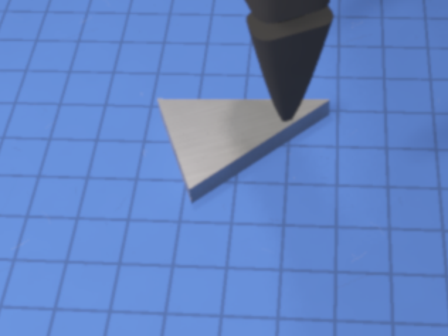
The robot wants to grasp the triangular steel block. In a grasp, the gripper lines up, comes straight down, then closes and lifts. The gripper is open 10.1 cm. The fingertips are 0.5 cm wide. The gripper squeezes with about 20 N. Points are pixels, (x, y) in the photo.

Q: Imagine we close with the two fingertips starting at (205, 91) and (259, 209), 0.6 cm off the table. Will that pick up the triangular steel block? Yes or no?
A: Yes
